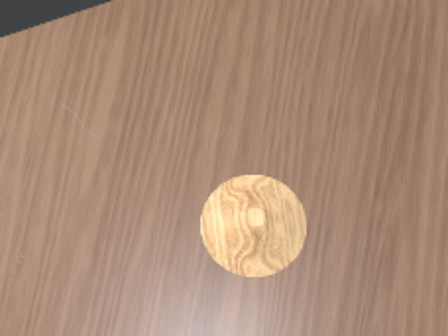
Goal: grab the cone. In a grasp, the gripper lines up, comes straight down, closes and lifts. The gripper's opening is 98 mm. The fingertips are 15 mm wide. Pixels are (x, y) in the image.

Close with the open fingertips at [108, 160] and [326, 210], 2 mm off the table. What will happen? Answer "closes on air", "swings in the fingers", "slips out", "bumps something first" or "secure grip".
slips out
